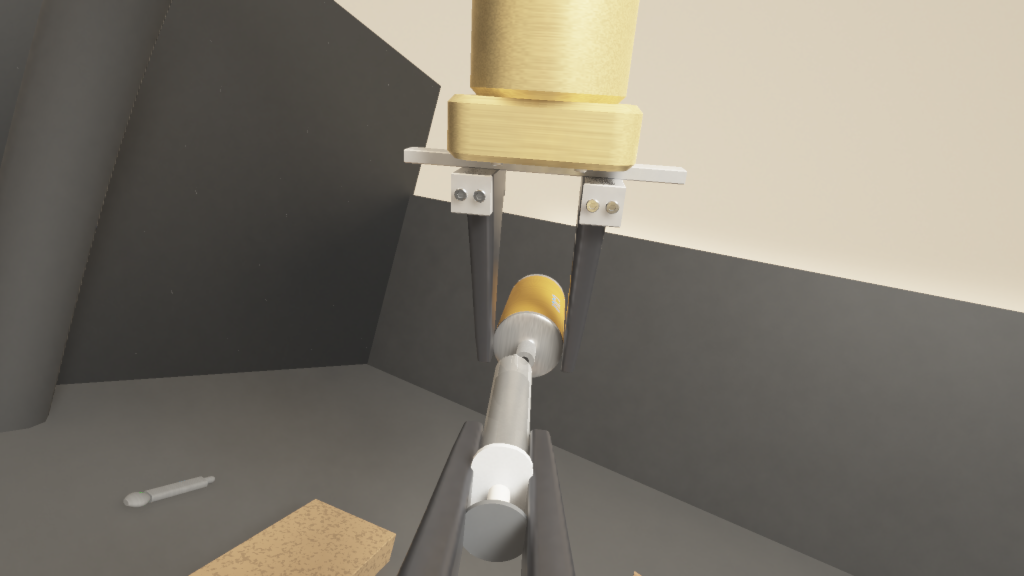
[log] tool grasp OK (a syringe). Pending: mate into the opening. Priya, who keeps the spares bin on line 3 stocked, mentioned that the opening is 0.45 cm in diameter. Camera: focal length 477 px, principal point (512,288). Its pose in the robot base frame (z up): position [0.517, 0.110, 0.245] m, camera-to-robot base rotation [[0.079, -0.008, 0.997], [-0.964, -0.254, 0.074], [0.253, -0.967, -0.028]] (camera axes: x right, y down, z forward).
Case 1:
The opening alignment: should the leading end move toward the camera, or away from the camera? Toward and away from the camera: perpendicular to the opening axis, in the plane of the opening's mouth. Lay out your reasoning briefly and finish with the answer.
Leading end at (515,356), opening at (524,360)
Gap along the axis ≈ 3.6 mm
Pushed straight in, it lands at (516,353)
Its miss has a component of 5.2 px toward the camera
Scale that way ≈ 1.84 px/mm
Offset = 5.2 / 1.84 = 2.8 mm
Final answer: away

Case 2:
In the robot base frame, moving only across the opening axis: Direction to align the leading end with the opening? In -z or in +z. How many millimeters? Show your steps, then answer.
Move right ≈ 4.8 mm, along [0.02, -1.00, 0.02]
Move away from the camera ≈ 2.8 mm, along [0.29, -0.02, -0.96]
z: 4.8 × 0.02 + 2.8 × -0.96 = -2.6 mm
Final answer: -z, 2.6 mm

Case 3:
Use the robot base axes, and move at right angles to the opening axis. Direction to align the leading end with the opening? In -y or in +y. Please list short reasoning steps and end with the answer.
Move right ≈ 4.8 mm, along [0.02, -1.00, 0.02]
Move away from the camera ≈ 2.8 mm, along [0.29, -0.02, -0.96]
y: 4.8 × -1.0 + 2.8 × -0.02 = -4.9 mm
Final answer: -y

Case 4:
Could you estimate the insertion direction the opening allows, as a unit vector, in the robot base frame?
[0.96, 0.03, 0.29]

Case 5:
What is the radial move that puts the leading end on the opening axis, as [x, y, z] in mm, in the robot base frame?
[0.9, -4.8, -2.6]

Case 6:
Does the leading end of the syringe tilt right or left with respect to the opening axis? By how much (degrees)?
left, 4 deg

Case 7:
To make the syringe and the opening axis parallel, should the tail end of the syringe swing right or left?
left
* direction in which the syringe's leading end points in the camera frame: [0.06, -0.31, 0.95]
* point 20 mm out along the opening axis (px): (520,380)
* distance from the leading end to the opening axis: 5.5 mm
